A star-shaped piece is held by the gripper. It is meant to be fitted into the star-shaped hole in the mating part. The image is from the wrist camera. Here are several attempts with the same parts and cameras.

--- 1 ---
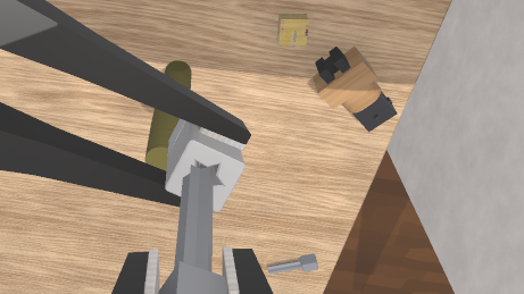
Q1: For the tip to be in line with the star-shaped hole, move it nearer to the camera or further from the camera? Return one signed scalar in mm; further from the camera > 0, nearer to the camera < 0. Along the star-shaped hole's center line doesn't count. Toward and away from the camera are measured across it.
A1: 2.4

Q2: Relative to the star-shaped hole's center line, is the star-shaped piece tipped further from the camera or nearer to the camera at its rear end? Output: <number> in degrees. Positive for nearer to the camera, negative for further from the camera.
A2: -15

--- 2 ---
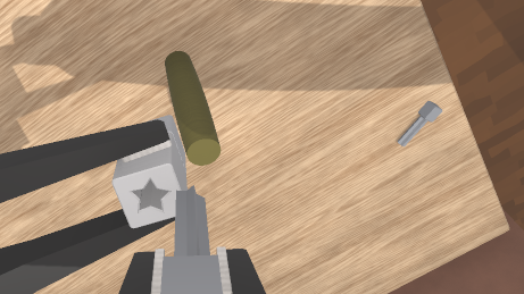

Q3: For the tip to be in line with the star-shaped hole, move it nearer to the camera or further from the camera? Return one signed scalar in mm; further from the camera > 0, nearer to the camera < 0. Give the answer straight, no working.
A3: 1.0

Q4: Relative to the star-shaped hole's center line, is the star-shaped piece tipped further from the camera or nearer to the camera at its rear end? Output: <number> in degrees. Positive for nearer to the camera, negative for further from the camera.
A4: 3
